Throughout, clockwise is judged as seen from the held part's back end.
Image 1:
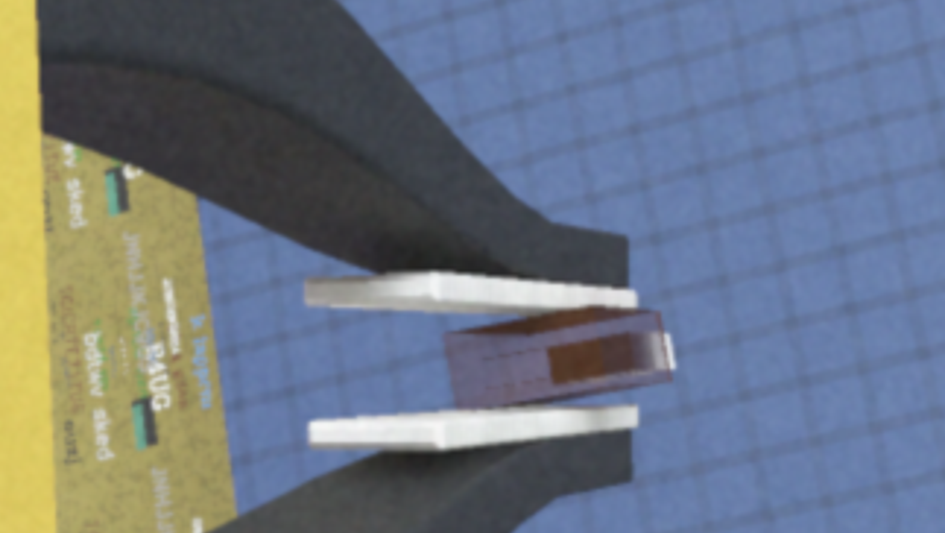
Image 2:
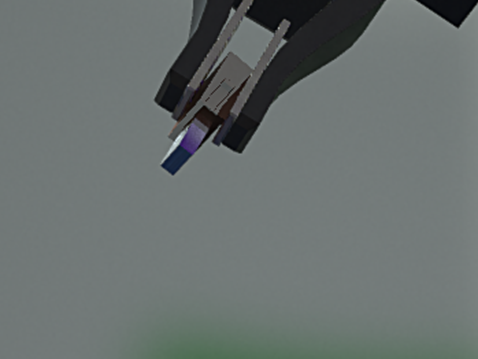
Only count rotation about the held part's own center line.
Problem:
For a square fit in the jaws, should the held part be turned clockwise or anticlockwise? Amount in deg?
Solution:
clockwise, 9 deg
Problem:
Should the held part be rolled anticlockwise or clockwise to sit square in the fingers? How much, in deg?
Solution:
clockwise, 9 deg
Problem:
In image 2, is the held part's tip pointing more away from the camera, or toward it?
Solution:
toward
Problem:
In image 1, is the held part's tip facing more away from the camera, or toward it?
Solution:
away
